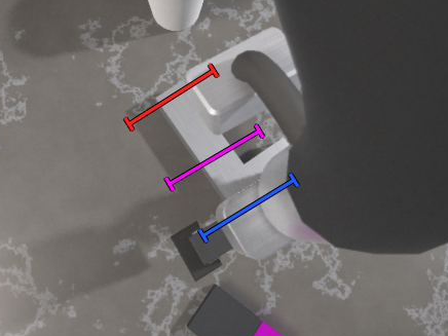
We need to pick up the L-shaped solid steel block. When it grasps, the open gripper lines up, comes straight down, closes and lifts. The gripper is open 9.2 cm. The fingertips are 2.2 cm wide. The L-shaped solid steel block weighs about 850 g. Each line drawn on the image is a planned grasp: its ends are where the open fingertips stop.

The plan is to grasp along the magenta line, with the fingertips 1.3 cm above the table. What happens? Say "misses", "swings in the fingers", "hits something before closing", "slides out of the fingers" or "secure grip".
secure grip
